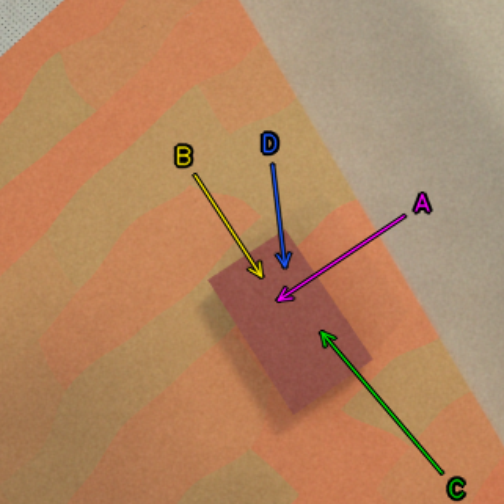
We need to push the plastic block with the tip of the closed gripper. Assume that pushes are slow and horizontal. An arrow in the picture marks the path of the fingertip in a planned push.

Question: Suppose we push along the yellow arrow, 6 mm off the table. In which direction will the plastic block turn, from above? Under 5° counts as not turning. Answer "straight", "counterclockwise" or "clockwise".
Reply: straight
